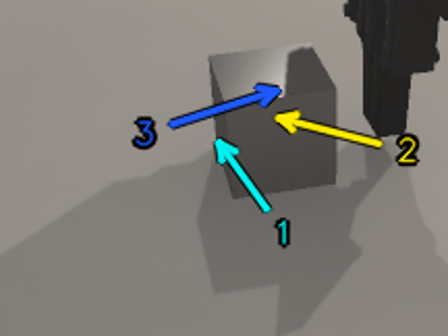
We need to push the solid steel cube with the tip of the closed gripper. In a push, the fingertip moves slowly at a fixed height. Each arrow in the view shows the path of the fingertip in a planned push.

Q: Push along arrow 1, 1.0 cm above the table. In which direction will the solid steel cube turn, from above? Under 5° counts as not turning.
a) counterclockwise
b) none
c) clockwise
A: c
